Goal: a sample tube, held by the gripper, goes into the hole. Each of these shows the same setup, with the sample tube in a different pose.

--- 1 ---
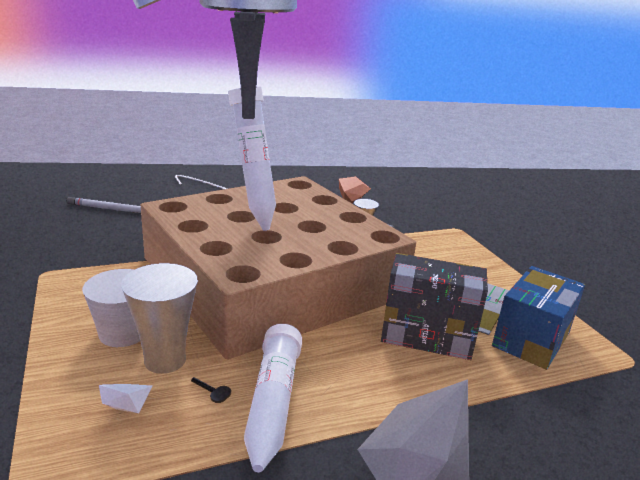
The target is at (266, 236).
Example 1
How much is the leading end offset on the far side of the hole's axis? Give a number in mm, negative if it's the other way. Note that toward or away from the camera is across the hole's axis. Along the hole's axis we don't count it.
12.2

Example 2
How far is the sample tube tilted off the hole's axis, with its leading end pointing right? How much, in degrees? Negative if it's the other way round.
10

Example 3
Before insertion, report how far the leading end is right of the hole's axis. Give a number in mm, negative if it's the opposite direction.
-0.5

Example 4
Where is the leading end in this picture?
(266, 229)

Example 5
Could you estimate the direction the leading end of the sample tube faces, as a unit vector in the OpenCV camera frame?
[0.13, 0.98, 0.17]

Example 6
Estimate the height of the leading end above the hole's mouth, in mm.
1.2 mm

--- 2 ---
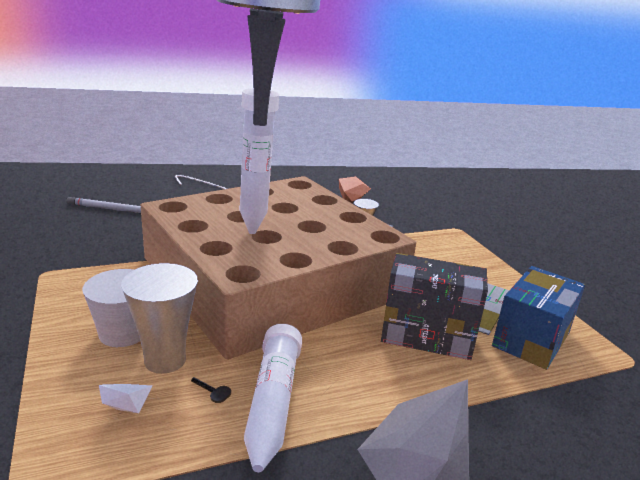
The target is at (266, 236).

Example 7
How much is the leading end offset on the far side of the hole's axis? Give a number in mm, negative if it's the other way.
7.1

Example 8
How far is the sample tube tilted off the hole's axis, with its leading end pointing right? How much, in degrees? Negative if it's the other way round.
-2

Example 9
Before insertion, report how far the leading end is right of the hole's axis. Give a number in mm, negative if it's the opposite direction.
-13.2

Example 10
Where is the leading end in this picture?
(252, 232)

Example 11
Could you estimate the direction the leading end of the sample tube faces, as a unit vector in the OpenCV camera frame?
[-0.11, 0.89, 0.45]

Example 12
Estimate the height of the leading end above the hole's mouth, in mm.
0.4 mm

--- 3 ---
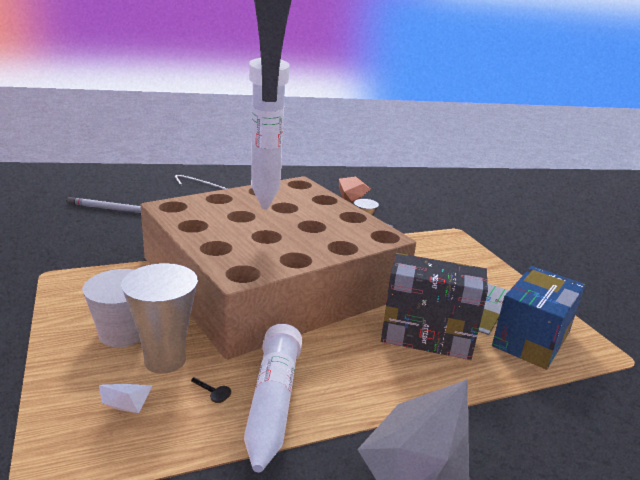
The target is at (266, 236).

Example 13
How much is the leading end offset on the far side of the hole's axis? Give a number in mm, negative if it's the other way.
-0.1

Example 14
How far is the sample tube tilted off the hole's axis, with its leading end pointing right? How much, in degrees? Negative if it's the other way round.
0

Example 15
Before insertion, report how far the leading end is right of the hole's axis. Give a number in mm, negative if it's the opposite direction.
-2.1

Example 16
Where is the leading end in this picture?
(265, 207)

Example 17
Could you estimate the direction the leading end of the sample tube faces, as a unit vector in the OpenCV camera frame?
[-0.08, 0.81, 0.57]

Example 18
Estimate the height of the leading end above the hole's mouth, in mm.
29.1 mm

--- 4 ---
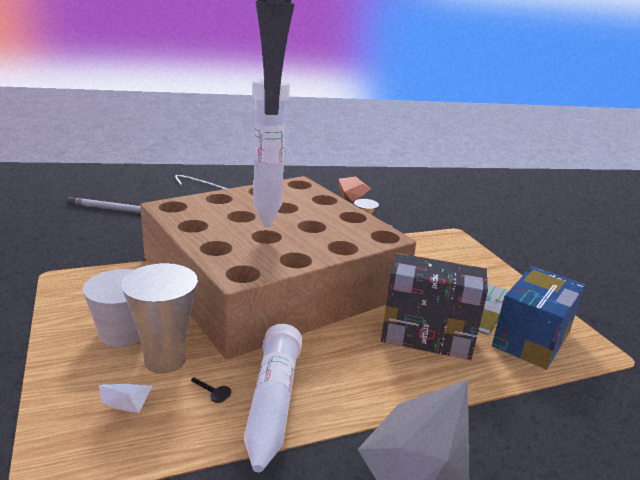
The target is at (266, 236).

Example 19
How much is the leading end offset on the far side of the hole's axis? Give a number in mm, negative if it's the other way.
0.0

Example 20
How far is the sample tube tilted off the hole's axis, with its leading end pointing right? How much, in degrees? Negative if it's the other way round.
0

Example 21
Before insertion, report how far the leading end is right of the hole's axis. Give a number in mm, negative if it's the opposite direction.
0.0

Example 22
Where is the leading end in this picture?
(266, 226)

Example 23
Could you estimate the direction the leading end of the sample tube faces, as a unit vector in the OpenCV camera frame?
[-0.07, 0.89, 0.44]

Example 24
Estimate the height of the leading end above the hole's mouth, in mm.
10.8 mm

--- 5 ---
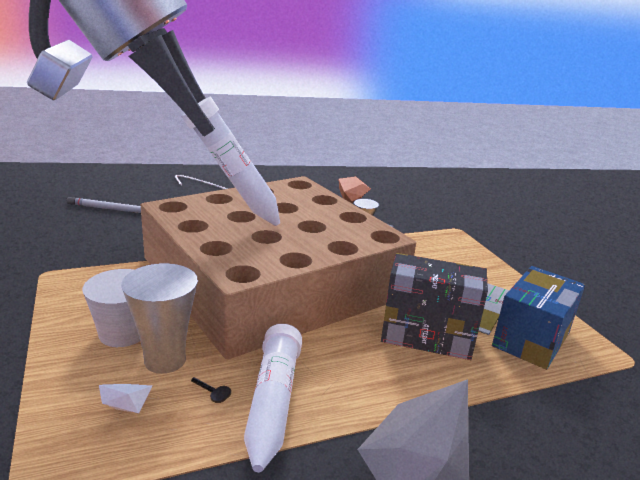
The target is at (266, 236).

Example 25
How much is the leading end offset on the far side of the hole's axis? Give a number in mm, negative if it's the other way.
17.6

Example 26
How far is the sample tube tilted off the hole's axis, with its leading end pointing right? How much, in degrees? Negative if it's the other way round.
35

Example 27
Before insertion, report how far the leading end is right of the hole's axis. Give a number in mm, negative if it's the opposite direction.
9.6

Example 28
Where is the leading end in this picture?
(277, 223)

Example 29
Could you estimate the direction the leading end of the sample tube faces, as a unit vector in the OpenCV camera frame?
[0.51, 0.77, 0.39]

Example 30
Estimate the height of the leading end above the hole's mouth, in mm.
5.3 mm

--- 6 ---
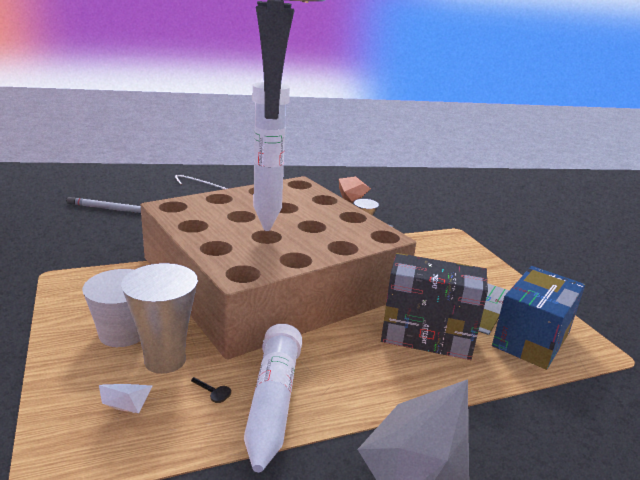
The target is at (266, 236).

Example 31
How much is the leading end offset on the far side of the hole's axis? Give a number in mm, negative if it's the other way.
0.0

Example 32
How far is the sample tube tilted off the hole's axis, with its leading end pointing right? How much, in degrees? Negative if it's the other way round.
0

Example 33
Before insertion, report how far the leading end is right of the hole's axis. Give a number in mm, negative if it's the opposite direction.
0.3

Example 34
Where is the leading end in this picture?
(267, 229)

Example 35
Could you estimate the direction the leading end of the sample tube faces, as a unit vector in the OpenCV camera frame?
[-0.07, 0.90, 0.44]

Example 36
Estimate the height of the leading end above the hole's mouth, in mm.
7.5 mm

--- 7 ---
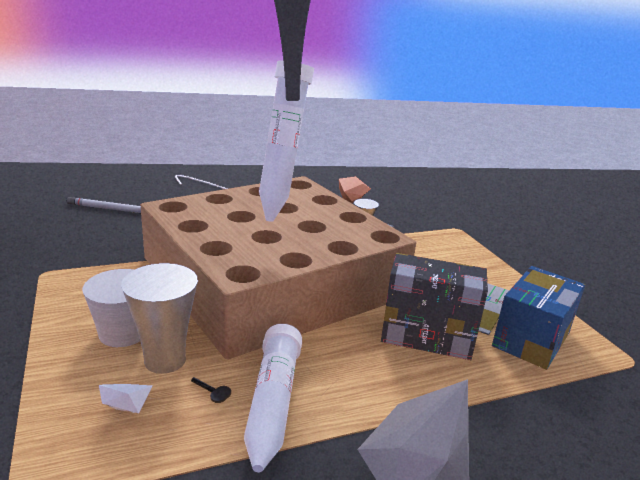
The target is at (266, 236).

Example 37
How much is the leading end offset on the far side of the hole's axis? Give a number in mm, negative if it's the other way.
-30.9

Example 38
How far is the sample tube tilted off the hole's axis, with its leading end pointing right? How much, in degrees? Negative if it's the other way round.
-8

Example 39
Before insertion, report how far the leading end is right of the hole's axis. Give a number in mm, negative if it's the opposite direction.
2.1

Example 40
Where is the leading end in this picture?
(269, 220)

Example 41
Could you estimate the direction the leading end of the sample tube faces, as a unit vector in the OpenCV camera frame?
[-0.18, 0.97, 0.15]

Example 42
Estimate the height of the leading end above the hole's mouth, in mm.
30.3 mm

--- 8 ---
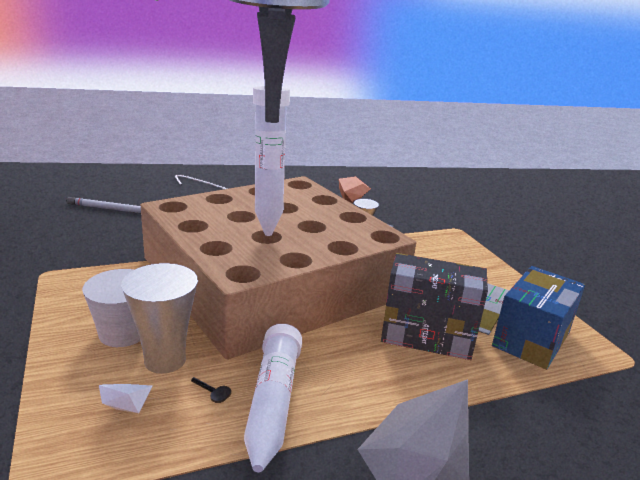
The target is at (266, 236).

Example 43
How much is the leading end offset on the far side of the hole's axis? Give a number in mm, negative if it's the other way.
-5.1

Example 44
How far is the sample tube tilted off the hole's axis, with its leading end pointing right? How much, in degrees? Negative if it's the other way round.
1

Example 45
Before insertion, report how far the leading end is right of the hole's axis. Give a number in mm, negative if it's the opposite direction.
1.6

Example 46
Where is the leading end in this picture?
(268, 234)

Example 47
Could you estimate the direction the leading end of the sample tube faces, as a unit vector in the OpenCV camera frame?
[-0.05, 0.93, 0.37]

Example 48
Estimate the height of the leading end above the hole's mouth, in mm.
4.8 mm
